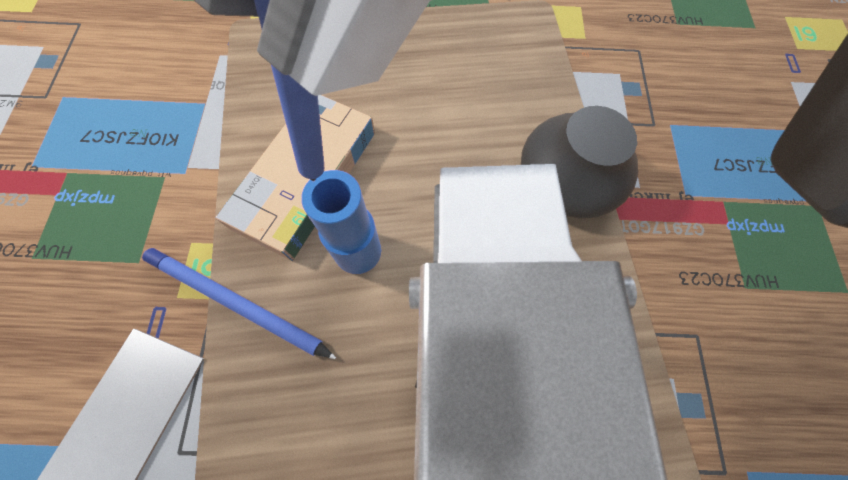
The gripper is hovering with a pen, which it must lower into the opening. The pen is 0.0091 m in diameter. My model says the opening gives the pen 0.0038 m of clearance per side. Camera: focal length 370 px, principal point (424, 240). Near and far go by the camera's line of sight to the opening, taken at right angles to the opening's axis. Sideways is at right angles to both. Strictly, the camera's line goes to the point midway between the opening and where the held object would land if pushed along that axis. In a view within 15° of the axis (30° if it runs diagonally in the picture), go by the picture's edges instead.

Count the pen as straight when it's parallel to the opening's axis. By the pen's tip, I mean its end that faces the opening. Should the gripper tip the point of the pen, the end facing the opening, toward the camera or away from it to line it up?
Toward the camera
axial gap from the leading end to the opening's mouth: 19 mm
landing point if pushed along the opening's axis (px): (325, 202)
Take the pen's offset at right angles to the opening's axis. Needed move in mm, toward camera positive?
-2 mm
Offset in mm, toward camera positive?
2 mm
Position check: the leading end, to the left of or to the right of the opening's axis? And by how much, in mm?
left, 3 mm
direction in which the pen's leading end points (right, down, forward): [-0.21, 0.25, 0.94]
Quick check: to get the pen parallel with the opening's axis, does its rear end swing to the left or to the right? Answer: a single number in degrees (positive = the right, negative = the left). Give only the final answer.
-7
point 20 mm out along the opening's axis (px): (319, 171)
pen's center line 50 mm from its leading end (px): (299, 98)
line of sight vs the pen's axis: 24°
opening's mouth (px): (331, 195)
